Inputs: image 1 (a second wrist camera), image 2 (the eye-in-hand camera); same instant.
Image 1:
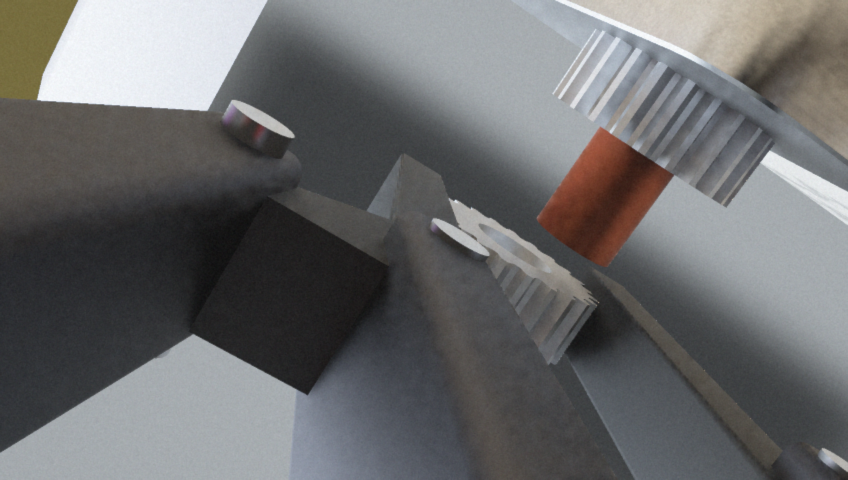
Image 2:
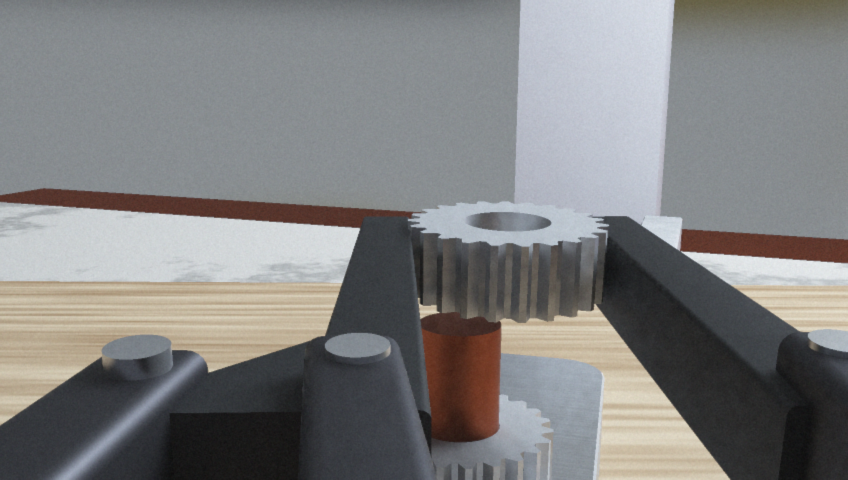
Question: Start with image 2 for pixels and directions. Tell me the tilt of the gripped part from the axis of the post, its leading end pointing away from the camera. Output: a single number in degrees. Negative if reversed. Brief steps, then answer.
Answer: If it were straight, the gripped part would be seen about 75° from end-on
It's seen about 72° from end-on
Its back end leans 75 - 72 = 3° towards the camera, so its leading end points away from the camera
=> 3
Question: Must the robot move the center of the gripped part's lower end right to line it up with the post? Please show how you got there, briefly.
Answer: Leading end at (504, 289), post at (459, 323)
Gap along the axis ≈ 4.6 mm
Pushed straight on, it lands at (503, 323)
Its miss has a component of 44.1 px right
Scale that way ≈ 7.6 px/mm
Offset = 44.1 / 7.6 = 5.8 mm
=> no
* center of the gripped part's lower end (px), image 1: (514, 247)
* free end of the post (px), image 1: (572, 241)
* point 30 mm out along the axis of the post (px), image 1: (447, 417)
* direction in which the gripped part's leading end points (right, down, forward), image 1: [0.53, -0.83, -0.20]
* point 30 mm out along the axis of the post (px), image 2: (463, 91)
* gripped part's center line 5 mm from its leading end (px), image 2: (506, 252)
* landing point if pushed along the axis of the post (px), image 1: (534, 218)
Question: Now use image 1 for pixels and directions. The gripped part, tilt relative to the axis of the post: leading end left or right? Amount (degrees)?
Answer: left, 1°
